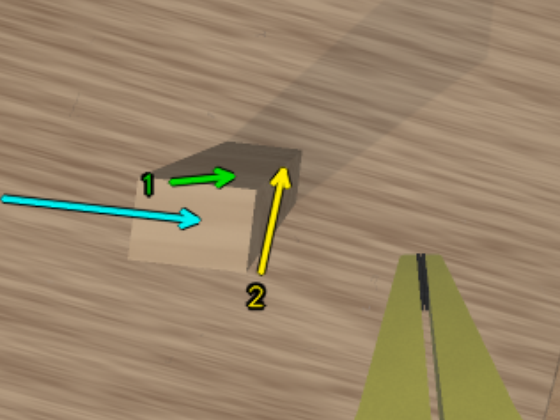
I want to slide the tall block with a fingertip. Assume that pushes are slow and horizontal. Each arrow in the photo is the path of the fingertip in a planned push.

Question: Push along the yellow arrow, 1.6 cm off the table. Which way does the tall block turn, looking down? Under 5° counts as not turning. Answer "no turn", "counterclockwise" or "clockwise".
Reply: counterclockwise
